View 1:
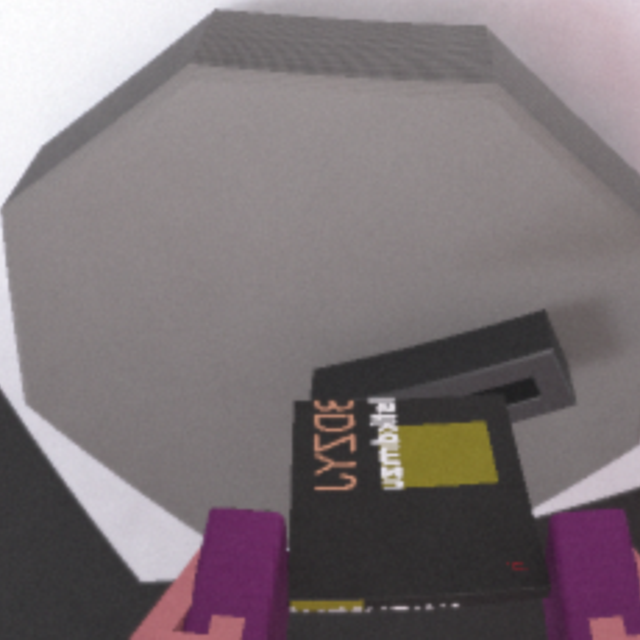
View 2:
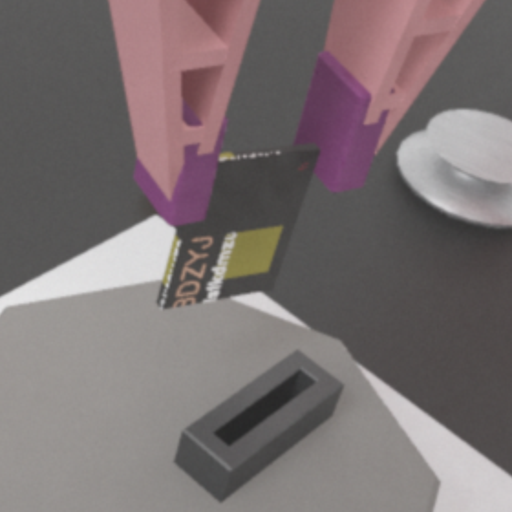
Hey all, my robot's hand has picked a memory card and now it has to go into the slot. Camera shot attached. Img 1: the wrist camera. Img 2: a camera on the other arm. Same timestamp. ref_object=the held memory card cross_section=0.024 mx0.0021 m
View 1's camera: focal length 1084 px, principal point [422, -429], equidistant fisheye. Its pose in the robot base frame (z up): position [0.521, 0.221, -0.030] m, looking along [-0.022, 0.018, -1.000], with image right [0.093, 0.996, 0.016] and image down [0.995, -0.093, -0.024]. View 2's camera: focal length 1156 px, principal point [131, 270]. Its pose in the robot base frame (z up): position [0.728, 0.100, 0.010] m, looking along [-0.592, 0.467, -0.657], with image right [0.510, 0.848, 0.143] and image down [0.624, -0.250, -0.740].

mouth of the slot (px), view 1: [443, 412]
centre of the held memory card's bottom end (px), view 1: [399, 404]
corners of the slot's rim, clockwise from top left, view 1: [346, 424], [532, 377], [541, 397], [357, 442]
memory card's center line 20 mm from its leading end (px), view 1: [411, 520]
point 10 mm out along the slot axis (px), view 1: [446, 461]
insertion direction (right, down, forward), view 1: [-0.02, 0.02, 1.00]
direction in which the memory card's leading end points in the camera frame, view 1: [-0.08, 0.05, 1.00]
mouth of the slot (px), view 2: [266, 405]
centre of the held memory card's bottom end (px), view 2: [215, 296]
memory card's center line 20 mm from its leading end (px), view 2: [242, 209]
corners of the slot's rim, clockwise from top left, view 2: [212, 431], [301, 368], [317, 380], [229, 445]
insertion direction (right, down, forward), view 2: [-0.14, 0.74, 0.66]
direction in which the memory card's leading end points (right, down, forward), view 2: [-0.19, 0.77, 0.61]
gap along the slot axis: 15.1 mm
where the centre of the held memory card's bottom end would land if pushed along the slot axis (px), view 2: [200, 353]
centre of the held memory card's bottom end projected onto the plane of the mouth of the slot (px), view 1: [399, 329]
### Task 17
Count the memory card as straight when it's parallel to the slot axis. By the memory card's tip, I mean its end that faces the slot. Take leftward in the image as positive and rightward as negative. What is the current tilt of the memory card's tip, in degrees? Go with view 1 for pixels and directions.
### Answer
4°
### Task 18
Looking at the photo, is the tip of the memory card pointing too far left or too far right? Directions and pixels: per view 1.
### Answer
It's pointing too far left.
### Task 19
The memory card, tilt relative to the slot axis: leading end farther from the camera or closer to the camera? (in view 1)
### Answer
farther
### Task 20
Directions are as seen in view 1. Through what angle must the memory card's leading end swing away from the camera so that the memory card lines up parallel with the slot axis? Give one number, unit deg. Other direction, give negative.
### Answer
-2
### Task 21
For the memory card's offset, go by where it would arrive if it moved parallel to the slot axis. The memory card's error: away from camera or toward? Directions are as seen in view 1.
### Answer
Toward the camera.
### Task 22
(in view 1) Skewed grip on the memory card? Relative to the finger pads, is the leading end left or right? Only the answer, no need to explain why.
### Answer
left
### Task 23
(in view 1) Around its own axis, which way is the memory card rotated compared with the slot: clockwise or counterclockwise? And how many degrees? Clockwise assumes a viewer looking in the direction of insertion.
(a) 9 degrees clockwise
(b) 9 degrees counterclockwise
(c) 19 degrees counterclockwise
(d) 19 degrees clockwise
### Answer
d
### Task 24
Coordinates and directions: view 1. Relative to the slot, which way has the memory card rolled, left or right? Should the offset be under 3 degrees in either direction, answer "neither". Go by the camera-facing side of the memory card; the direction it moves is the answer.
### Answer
right
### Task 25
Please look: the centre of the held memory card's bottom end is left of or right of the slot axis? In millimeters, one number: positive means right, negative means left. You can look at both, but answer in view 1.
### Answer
-5.4
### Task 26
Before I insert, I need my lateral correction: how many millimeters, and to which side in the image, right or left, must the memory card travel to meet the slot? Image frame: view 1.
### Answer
5.4 mm, right
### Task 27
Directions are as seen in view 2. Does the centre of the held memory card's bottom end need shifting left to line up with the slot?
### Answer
no
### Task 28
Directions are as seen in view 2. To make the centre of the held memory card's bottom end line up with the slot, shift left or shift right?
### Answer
right
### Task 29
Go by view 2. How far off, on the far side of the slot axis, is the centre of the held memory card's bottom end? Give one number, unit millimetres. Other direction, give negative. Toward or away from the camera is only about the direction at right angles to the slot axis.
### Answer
8.0
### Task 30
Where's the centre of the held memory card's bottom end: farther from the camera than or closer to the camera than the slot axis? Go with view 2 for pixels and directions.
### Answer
farther
